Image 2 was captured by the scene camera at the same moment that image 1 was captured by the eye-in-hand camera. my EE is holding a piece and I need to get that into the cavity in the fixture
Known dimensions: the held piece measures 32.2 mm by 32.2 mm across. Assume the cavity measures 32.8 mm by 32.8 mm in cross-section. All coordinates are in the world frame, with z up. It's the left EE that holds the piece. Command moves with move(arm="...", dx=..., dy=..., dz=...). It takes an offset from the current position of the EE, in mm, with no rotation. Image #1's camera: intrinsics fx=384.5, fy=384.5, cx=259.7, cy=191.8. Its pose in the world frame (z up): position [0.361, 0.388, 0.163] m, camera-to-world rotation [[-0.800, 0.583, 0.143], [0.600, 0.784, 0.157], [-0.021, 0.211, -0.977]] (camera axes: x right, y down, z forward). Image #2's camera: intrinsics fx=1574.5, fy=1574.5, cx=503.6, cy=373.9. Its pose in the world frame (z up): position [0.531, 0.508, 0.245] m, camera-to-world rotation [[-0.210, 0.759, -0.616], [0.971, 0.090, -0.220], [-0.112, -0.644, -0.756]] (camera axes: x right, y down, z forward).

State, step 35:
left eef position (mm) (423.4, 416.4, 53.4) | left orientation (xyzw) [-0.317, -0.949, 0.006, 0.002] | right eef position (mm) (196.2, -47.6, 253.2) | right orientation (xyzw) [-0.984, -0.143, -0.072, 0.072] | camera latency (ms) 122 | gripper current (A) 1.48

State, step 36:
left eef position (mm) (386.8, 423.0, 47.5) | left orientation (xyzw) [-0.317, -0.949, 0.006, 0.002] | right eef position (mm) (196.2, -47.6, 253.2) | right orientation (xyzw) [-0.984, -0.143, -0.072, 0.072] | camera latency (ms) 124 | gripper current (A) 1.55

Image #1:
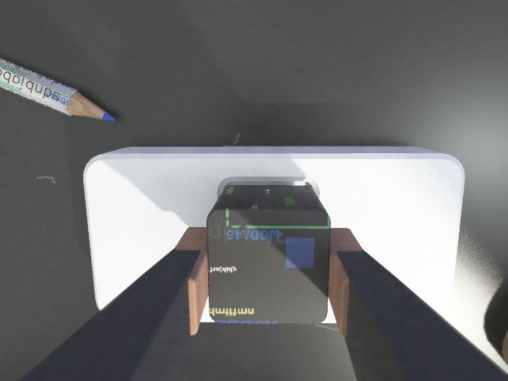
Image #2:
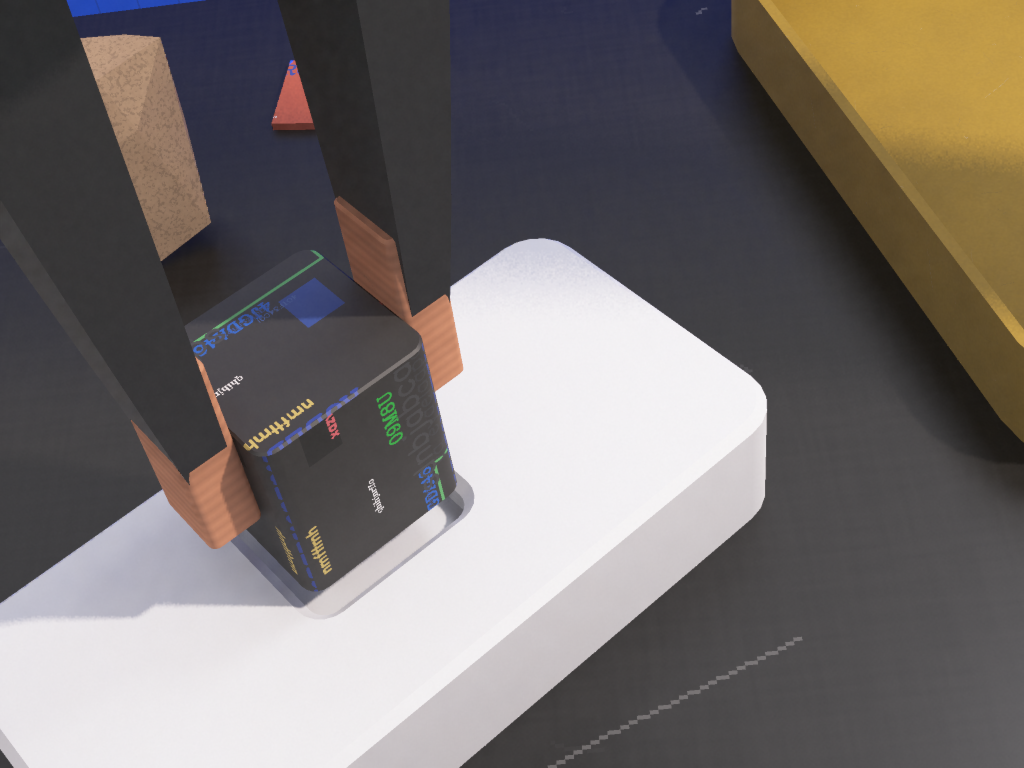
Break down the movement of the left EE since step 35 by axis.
(-36.6, 6.6, -5.9)
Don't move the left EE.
move(arm="left", dx=0.0, dy=0.0, dz=0.0)
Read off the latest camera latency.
124 ms
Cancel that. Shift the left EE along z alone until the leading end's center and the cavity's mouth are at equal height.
move(arm="left", dx=0.0, dy=0.0, dz=-3.9)
